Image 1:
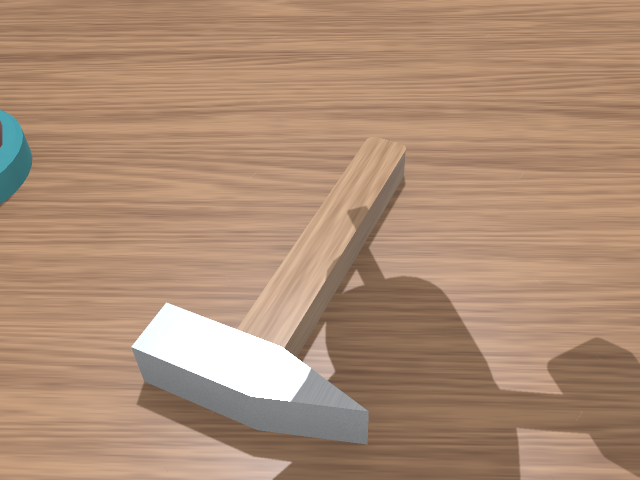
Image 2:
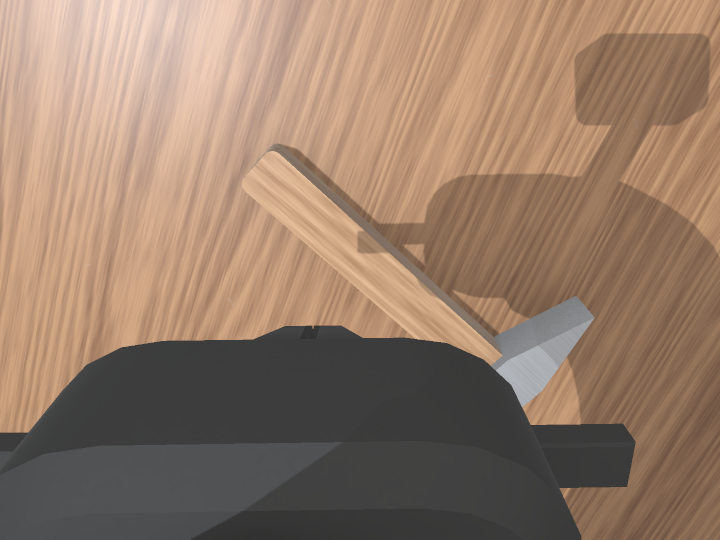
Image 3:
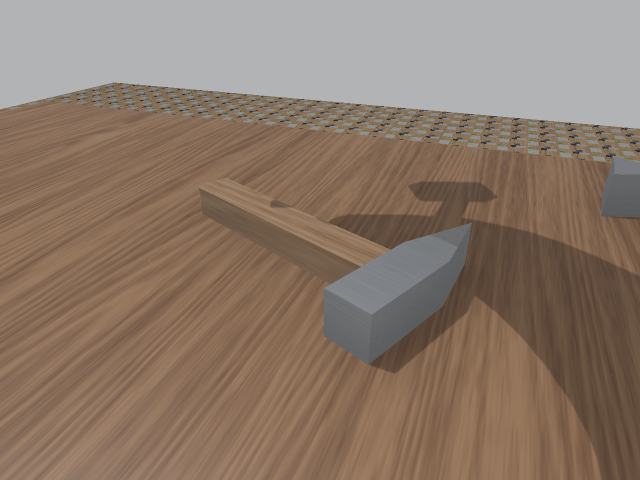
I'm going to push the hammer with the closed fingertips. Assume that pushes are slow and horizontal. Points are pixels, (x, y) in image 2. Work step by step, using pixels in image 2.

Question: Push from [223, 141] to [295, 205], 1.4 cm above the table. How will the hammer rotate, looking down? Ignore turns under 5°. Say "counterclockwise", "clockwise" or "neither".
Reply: Center of mass: [484, 372]
Looking along the push, its line passes 0.1 cm left of the center of mass.
That leaves almost no lever to turn it.
Answer: neither
